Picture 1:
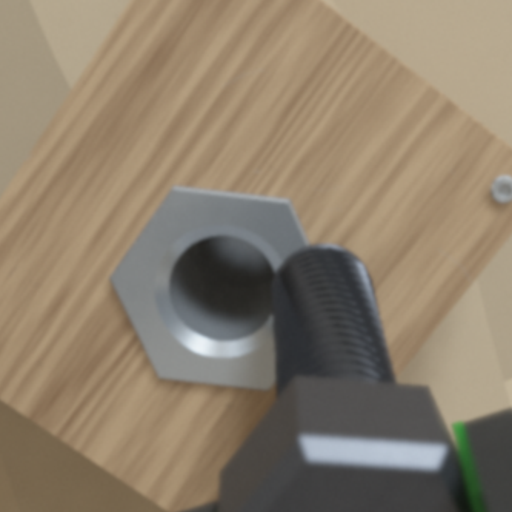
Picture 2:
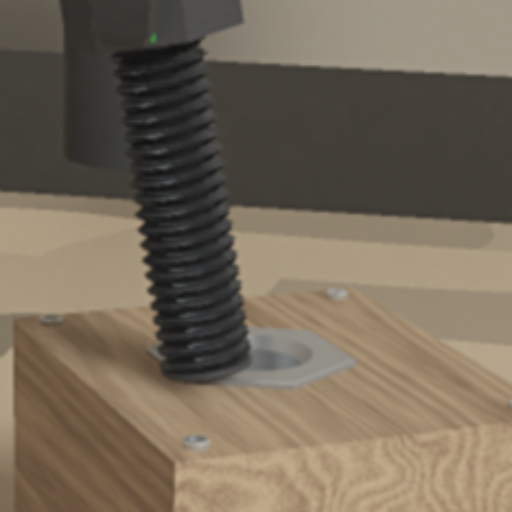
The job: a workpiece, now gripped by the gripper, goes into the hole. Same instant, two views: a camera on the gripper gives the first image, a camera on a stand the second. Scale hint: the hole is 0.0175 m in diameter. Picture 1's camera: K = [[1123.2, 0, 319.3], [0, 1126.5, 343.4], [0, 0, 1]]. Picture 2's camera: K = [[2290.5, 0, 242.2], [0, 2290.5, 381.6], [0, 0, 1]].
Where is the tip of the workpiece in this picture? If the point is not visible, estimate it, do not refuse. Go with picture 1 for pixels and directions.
(322, 288)

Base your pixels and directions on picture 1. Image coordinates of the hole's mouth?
(222, 292)

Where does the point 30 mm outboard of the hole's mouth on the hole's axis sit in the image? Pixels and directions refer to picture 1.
(199, 346)

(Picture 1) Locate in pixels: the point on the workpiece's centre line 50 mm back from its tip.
(344, 453)

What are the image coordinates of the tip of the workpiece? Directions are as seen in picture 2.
(207, 368)

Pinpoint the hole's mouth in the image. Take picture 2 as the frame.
(250, 352)

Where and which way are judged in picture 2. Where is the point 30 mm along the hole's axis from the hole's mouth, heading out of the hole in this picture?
(255, 181)

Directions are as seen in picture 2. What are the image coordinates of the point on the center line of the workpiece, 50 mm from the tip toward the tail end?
(160, 70)

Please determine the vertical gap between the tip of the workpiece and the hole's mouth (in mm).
1 mm

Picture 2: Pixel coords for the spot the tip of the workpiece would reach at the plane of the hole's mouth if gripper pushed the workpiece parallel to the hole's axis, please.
(207, 376)

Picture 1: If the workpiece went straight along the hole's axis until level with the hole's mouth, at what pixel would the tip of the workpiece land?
(322, 286)

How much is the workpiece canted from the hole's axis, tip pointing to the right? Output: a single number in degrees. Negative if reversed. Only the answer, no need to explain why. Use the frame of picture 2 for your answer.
+10

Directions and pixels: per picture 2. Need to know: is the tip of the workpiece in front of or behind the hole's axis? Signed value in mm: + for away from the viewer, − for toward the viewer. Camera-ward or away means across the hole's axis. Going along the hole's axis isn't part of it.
-14

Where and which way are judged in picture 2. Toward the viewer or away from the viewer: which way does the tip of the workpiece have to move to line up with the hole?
away

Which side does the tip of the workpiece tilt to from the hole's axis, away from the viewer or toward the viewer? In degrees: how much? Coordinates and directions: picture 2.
toward, 1 deg
